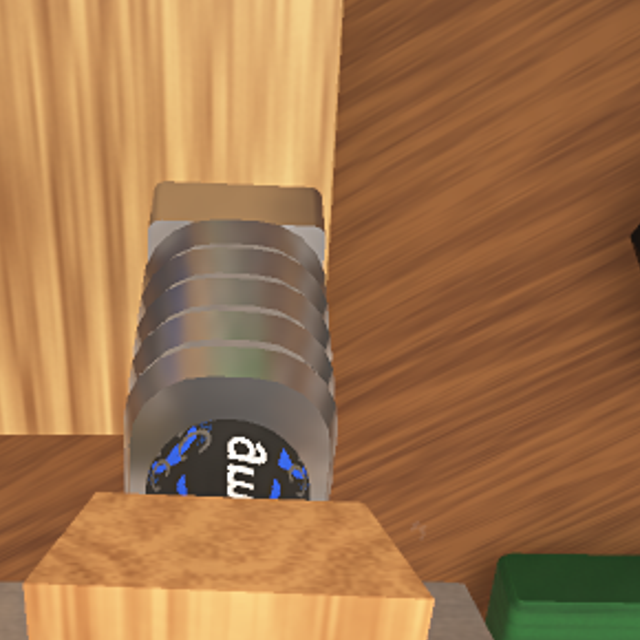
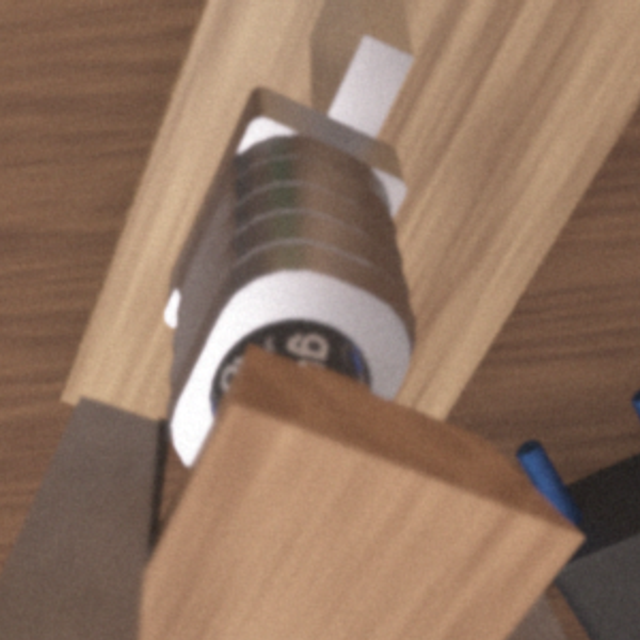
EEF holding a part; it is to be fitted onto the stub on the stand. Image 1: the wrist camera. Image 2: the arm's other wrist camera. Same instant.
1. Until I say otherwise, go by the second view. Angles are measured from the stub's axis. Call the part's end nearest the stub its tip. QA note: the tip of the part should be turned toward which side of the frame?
Right
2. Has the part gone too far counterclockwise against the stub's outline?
No
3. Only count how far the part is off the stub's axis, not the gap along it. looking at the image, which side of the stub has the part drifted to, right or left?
left
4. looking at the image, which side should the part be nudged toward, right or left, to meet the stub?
right
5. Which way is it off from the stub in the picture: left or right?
Left
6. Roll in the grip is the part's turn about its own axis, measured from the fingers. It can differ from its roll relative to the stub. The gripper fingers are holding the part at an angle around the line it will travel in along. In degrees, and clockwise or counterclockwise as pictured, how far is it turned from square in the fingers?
2 degrees, clockwise
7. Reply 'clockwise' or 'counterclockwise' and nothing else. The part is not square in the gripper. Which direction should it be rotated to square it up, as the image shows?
counterclockwise
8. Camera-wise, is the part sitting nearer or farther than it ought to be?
farther
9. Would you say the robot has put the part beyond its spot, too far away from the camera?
Yes
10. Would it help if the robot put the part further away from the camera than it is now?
No
